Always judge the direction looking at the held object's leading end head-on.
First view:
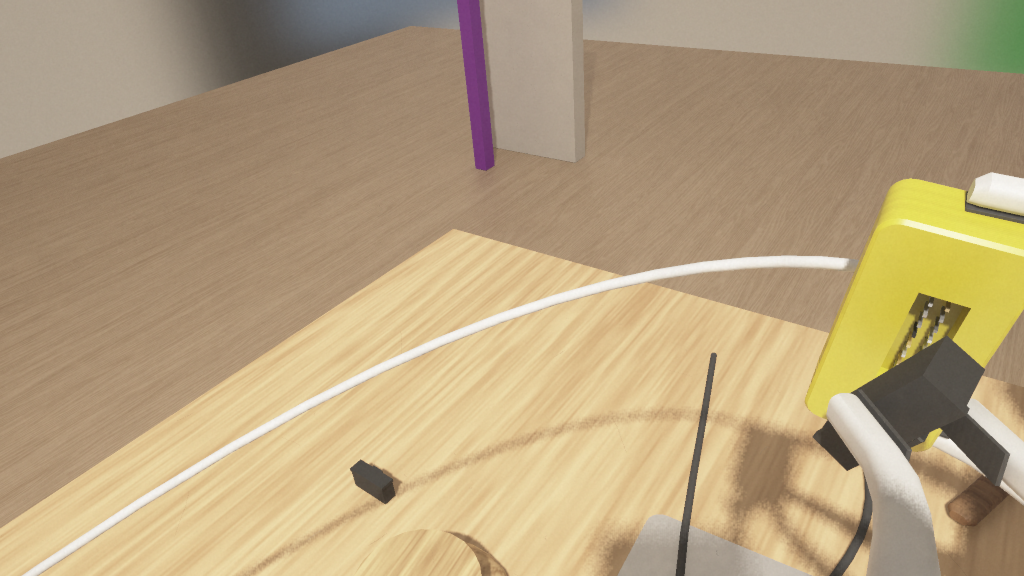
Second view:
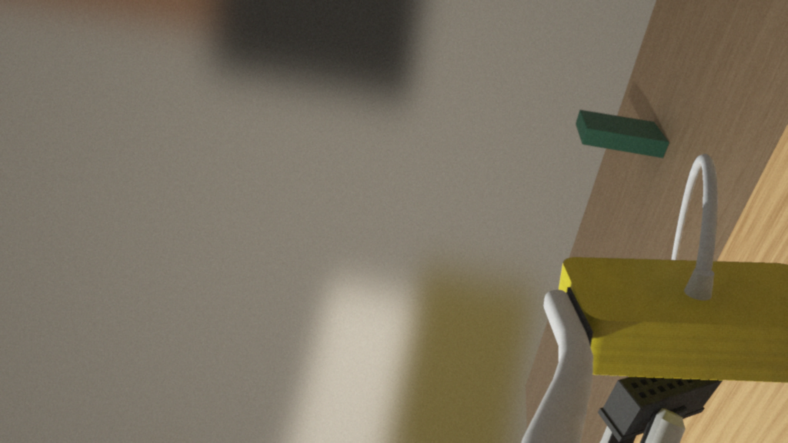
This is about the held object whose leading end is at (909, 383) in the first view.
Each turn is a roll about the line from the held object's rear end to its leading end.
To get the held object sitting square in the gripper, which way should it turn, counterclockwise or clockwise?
Clockwise
